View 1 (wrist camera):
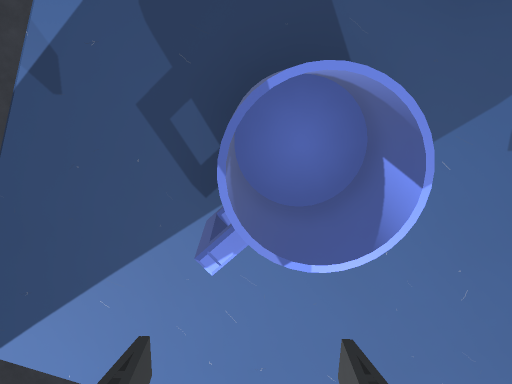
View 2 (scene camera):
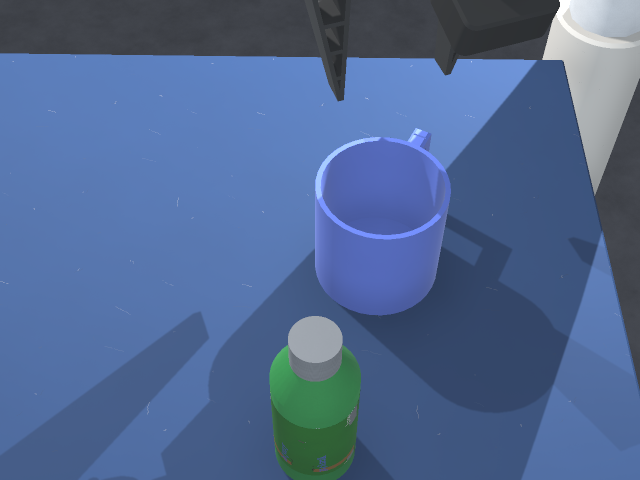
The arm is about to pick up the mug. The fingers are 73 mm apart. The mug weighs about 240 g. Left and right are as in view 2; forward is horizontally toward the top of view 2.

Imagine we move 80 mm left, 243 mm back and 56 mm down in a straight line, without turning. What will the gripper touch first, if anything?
The mug
